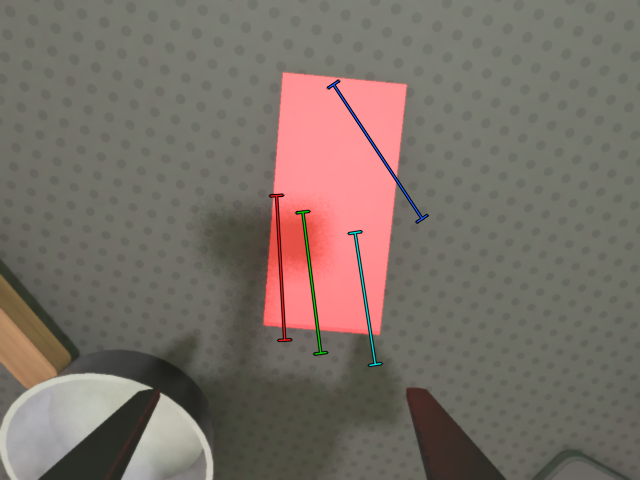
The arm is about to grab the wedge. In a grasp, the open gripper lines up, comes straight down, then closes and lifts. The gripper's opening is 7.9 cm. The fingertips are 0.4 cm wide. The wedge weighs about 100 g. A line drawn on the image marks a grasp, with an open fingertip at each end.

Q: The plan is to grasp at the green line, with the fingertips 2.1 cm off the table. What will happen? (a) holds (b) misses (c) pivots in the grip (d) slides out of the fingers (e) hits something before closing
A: d
